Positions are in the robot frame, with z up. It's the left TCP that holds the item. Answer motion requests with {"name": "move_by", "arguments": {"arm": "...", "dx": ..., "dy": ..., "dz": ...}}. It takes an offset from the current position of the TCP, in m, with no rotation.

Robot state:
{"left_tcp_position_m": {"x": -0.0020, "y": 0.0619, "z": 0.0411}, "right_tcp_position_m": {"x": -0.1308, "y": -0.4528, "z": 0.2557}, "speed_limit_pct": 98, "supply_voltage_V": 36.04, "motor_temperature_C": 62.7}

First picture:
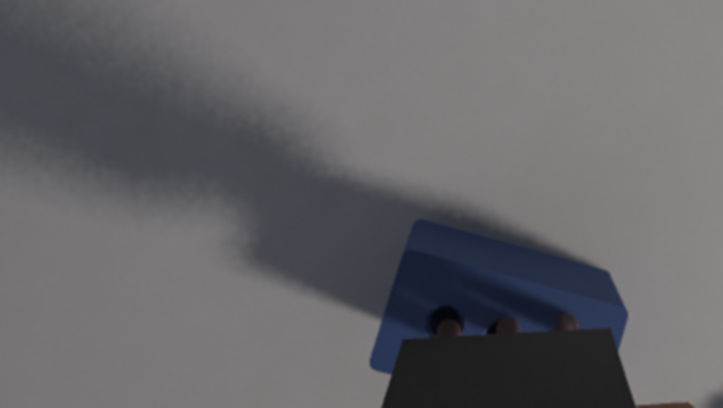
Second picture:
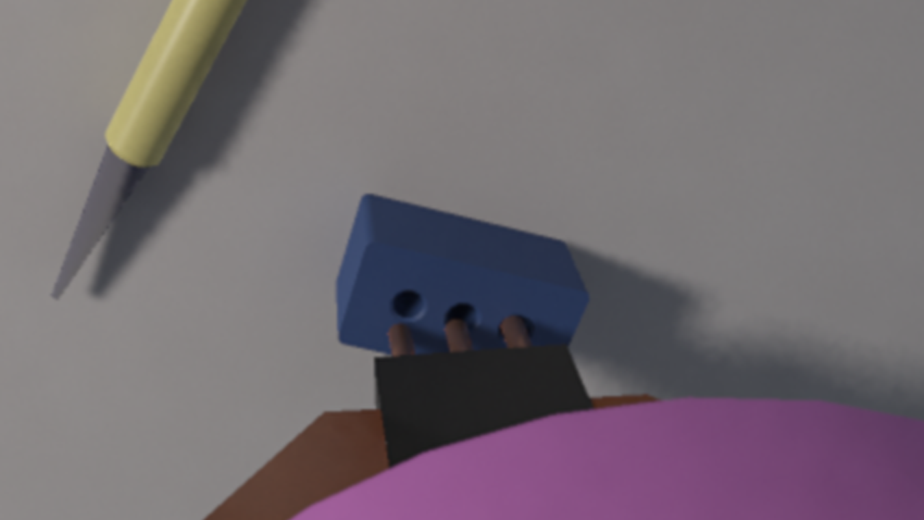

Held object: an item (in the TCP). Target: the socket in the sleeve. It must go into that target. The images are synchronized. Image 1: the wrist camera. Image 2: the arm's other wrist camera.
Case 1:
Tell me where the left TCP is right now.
{"x": -0.0020, "y": 0.0619, "z": 0.0411}
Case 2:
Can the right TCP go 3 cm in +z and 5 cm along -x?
{"name": "move_by", "arguments": {"arm": "right", "dx": -0.0500, "dy": 0.0000, "dz": 0.0300}}
